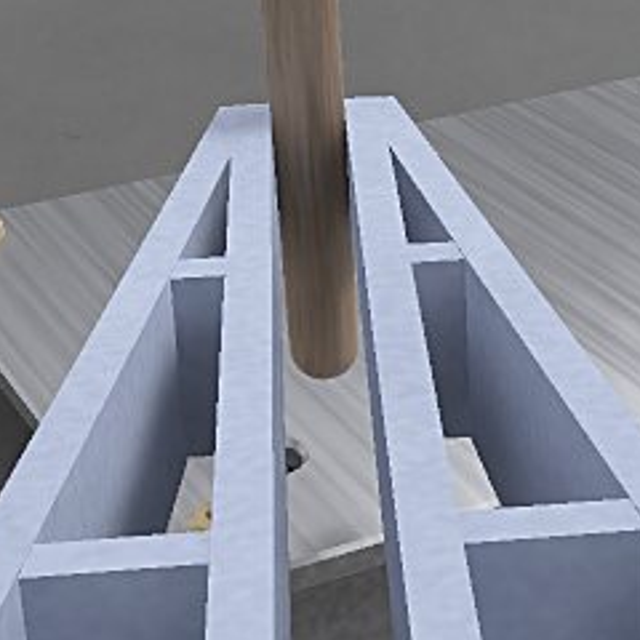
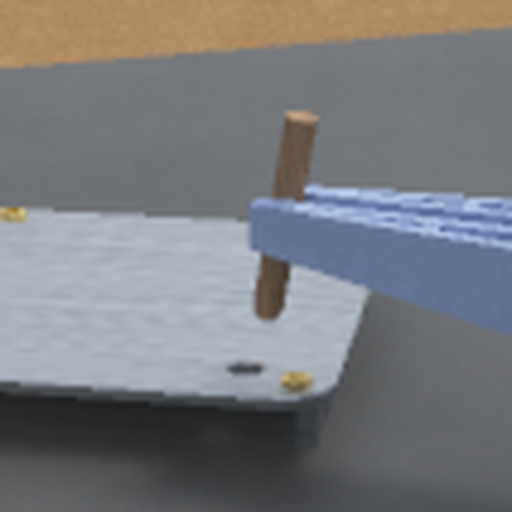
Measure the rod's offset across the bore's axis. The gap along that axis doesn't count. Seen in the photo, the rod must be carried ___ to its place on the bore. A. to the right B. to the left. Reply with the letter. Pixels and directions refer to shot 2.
B
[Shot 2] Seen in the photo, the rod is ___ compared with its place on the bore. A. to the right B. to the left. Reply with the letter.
A
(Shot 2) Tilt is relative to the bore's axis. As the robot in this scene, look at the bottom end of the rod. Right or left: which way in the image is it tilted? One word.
left
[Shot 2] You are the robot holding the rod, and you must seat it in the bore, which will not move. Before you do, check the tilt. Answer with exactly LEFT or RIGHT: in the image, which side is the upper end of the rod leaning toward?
RIGHT
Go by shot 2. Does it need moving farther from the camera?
No.
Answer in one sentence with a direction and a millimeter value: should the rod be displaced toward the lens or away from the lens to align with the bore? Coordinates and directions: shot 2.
It should be displaced 3.7 mm toward the lens.
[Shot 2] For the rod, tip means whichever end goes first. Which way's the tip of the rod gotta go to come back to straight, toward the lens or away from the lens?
Toward
